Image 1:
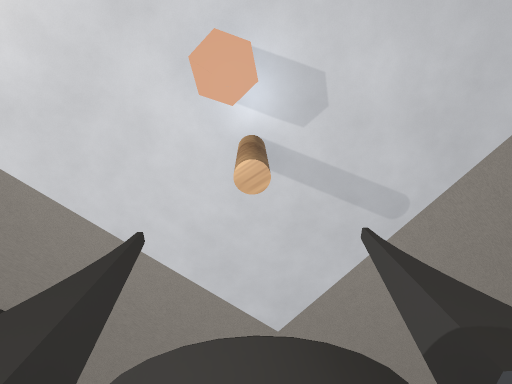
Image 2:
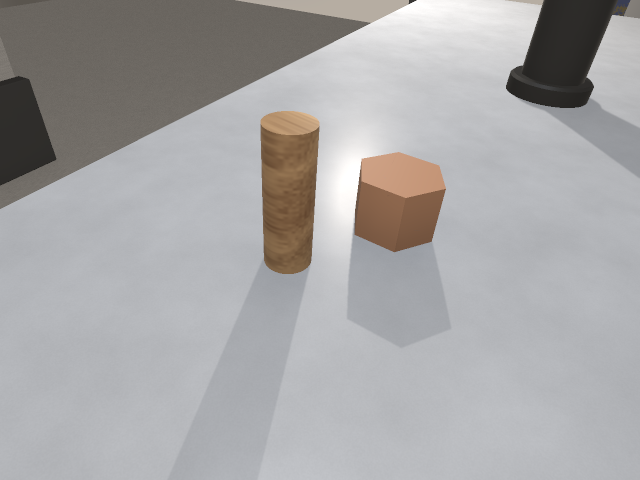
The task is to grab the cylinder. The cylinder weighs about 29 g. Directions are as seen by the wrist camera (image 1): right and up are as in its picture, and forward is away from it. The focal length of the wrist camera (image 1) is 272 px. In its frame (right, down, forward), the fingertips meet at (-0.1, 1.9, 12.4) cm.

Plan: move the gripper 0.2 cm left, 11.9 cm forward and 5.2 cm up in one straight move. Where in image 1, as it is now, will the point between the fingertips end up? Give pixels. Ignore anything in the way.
(251, 155)

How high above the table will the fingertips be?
3.3 cm

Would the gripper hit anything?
No.

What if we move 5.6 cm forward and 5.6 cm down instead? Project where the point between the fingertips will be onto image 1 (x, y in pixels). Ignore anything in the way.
(254, 305)

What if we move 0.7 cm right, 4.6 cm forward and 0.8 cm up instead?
(265, 210)

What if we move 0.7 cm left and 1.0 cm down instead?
(237, 256)

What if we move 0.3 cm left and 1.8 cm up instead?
(245, 195)
